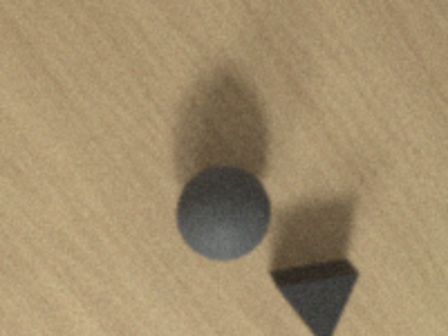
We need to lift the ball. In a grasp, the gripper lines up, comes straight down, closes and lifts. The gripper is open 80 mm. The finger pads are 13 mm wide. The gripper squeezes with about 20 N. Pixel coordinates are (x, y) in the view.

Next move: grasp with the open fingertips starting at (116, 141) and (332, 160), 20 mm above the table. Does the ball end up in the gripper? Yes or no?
No
